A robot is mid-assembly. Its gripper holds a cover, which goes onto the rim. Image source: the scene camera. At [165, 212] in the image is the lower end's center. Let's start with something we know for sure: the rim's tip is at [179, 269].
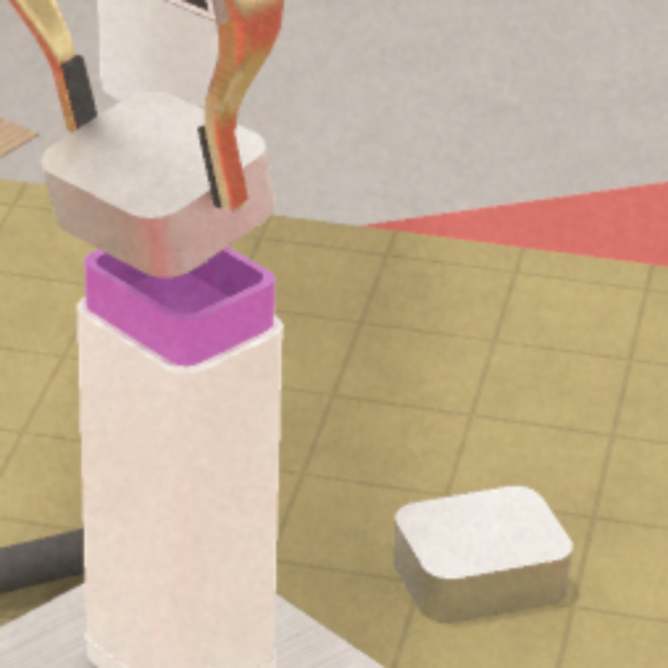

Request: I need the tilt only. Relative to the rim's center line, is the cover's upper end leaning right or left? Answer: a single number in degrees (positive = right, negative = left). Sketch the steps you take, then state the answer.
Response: Lower end at [165, 212]
10 mm back along its center line: [156, 174]
If it were straight, that would be at [165, 172]
The difference has a component of 8.6 px left
At about 4.6 px/mm, that's 8.6 / 4.6 = 1.9 mm
Its upper end leans asin(1.9 / 10) = 11° that way, so its lower end points right
So: -11
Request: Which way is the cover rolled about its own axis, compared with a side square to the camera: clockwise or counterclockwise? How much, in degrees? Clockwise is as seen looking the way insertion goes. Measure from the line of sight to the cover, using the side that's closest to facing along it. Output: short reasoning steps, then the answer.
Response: Across its lower end, its midline runs from [104, 253] to [224, 173]
Square to the camera, that would run from [86, 231] to [244, 194]
So it's rolled about 34° counterclockwise
So: counterclockwise, 34°
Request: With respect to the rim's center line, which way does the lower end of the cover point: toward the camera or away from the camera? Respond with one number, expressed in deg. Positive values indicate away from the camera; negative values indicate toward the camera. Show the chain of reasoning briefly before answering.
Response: If it were straight, the cover would be seen about 60° from end-on
It's seen about 57° from end-on
Its upper end leans 60 - 57 = 3° toward the camera, so its lower end points away from the camera
So: 3
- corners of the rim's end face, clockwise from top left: [76, 259], [174, 215], [283, 279], [184, 325]
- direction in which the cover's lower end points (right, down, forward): [0.17, 0.72, 0.67]
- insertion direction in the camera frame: [-0.01, 0.78, 0.62]
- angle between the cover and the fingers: 0°
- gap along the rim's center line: 15.8 mm
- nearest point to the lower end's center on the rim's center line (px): [179, 207]
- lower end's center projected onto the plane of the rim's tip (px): [165, 274]
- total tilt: 12°
